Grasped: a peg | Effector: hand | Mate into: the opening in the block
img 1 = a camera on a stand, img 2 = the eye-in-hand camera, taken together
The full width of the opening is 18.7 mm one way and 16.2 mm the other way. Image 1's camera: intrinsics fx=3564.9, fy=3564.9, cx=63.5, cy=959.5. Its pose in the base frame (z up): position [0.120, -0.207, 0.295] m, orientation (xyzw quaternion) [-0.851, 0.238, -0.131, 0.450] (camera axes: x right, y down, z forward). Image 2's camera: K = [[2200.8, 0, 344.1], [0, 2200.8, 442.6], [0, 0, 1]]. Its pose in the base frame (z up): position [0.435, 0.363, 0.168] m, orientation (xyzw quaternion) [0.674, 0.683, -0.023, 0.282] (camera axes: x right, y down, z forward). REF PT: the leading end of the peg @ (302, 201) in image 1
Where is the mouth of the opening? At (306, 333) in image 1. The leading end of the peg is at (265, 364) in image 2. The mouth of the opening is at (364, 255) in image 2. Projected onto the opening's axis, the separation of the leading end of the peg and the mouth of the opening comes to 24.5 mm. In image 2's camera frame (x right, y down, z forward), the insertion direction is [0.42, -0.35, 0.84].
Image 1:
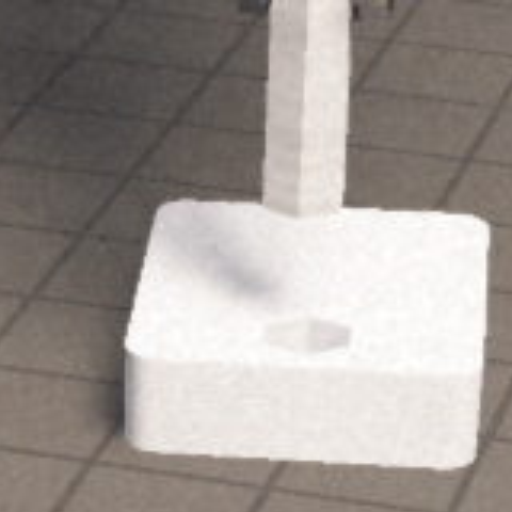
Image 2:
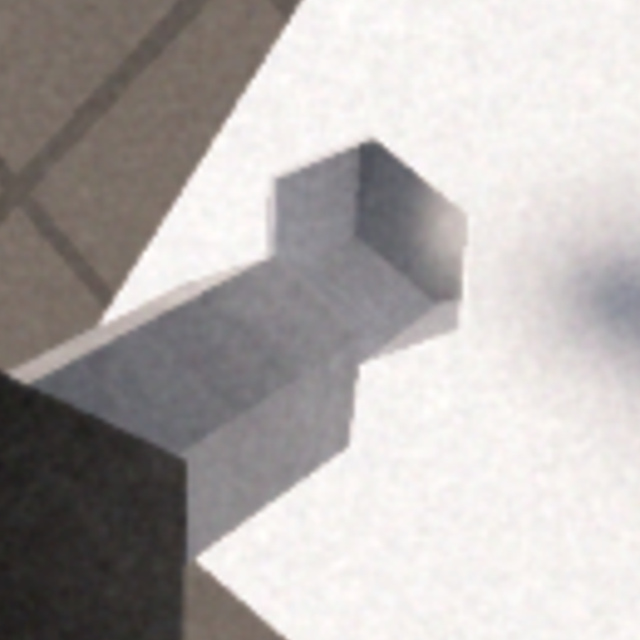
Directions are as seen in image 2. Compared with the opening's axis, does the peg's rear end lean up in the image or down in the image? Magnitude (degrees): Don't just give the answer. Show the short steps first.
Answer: Tip at (265, 364)
10 mm back along its center line: (189, 410)
If it were straight, that would be at (194, 415)
The difference has a component of 3.3 px up in the image
At about 14.59 px/mm, that's 3.3 / 14.59 = 0.2 mm
Its rear end leans asin(0.2 / 10) = 1° that way, so its tip points down in the image
Answer: 1 degree up

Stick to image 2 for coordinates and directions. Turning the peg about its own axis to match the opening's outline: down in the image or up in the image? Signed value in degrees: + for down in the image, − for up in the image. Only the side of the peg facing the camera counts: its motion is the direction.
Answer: -3
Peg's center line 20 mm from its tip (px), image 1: (308, 98)
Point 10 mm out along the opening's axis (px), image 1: (308, 282)
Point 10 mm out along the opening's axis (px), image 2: (309, 293)
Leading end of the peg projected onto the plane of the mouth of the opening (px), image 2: (407, 262)
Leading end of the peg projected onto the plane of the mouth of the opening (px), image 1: (296, 325)
